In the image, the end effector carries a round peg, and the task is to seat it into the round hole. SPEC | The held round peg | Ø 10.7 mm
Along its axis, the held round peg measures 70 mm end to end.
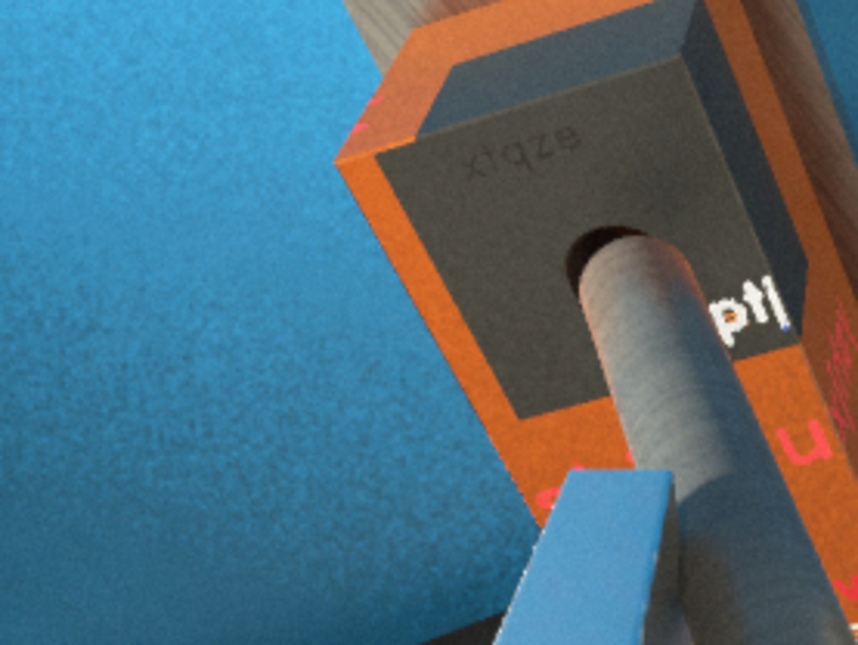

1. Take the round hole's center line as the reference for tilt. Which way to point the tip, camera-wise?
Toward the camera.

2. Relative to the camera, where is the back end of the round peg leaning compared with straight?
Toward the camera

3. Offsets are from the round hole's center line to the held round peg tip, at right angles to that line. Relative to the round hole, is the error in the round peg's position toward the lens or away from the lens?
Toward the lens

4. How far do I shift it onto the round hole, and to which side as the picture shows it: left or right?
1.5 mm to the left

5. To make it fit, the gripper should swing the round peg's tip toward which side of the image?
Right

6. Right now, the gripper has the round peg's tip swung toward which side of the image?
Left

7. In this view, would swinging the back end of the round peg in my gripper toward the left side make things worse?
No
